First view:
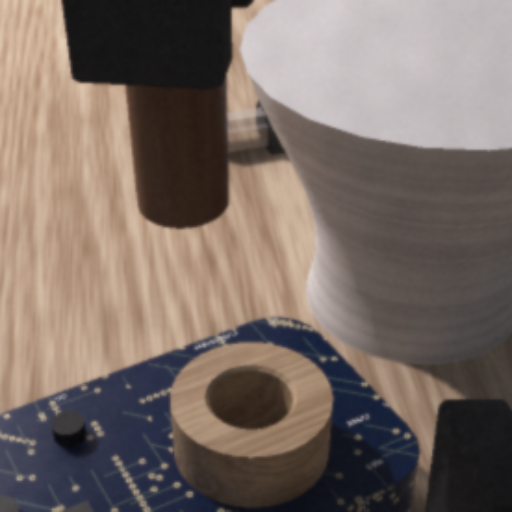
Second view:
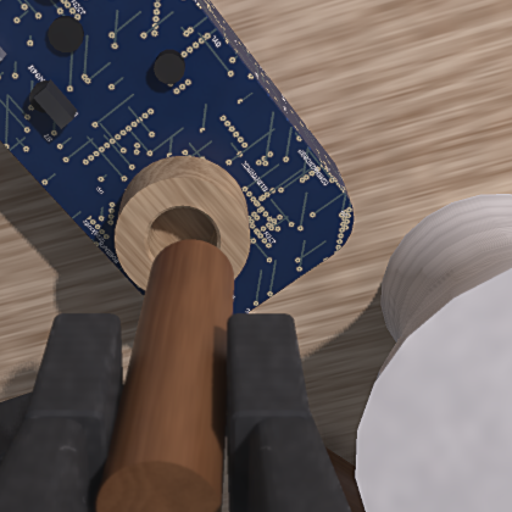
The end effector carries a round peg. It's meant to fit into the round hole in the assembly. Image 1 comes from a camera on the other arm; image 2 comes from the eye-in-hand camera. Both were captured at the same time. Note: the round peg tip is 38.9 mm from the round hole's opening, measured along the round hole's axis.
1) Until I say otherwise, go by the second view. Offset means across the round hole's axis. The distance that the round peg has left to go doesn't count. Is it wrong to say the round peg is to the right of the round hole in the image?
No
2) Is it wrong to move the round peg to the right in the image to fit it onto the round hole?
Yes
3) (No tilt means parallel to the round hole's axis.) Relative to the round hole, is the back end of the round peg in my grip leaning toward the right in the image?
No
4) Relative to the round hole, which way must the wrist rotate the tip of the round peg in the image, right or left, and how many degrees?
Left, 3 degrees
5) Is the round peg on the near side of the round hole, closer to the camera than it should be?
Yes
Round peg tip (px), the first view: (183, 200)
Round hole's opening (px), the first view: (250, 396)
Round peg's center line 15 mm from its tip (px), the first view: (177, 116)
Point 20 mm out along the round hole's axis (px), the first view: (250, 310)
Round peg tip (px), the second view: (192, 277)
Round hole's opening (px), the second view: (182, 241)
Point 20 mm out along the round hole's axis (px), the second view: (180, 284)
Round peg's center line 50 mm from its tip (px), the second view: (165, 462)
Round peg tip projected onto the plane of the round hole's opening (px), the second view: (194, 193)
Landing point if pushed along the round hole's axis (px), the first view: (193, 379)
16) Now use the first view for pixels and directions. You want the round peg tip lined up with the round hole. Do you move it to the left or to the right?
Right
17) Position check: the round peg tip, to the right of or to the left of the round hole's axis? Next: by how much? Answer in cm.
Left, 1.0 cm
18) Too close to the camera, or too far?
Too far.
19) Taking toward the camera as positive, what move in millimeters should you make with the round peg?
5 mm
